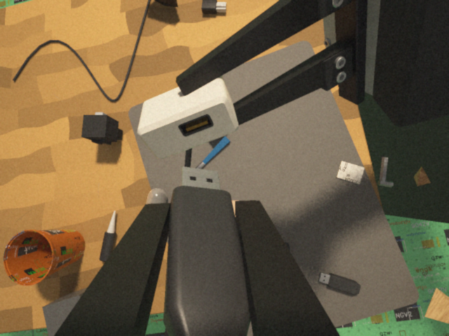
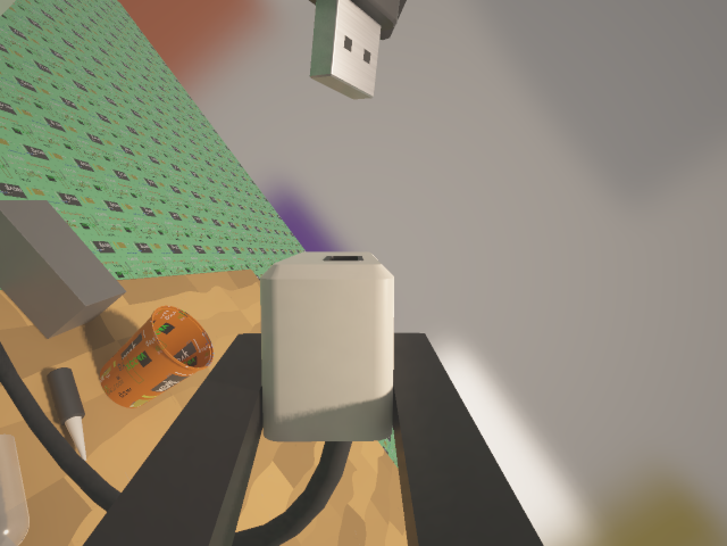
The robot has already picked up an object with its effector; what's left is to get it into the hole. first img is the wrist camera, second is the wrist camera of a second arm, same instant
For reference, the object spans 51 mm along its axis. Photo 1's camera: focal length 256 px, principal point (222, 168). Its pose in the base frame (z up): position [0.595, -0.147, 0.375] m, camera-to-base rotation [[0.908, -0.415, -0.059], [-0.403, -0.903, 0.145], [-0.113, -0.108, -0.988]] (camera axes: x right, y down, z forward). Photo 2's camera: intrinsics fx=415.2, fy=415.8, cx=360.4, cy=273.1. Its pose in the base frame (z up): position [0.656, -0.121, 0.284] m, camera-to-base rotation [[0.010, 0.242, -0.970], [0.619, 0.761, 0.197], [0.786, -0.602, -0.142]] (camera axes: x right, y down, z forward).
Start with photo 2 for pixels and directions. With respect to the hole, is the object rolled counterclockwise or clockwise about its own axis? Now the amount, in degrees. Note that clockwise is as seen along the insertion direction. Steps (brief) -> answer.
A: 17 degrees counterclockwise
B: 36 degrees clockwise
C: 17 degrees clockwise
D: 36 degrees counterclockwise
Across its leading end, its midline runs from (332, 89) to (354, 87)
Matched to the hole, that would run from (329, 87) to (356, 90)
So it's rolled about 36° clockwise
Answer: B

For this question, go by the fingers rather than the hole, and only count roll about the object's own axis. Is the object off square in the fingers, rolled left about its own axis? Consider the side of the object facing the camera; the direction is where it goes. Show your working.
Across its leading end, its midline runs from (332, 89) to (354, 87)
Square in the fingers, that would run from (330, 88) to (355, 88)
So it's rolled about 15° left
Answer: yes

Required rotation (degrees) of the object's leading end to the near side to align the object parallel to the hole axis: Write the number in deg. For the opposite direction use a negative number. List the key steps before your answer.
Leading end at (343, 88)
10 mm back along its center line: (349, 24)
If it were straight, that would be at (343, 24)
The difference has a component of 1.5 px to the near side
At about 3.07 px/mm, that's 1.5 / 3.07 = 0.5 mm
Its tail end leans asin(0.5 / 10) = 3° that way, so its leading end points to the far side
Answer: +3

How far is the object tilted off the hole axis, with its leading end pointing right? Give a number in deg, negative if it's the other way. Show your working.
Leading end at (343, 88)
10 mm back along its center line: (349, 24)
If it were straight, that would be at (343, 24)
The difference has a component of 6.3 px right
At about 6.16 px/mm, that's 6.3 / 6.16 = 1.0 mm
Its tail end leans asin(1.0 / 10) = 6° that way, so its leading end points left
Answer: -6
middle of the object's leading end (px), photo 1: (199, 173)
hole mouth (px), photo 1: (196, 125)
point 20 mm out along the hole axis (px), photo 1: (198, 157)
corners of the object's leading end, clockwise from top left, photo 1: (182, 166), (217, 170), (214, 180), (180, 176)
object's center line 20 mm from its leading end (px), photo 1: (202, 219)
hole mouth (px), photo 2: (343, 258)
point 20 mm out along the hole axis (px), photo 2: (343, 138)
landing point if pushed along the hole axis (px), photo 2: (343, 258)
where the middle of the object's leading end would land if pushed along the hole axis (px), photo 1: (196, 125)
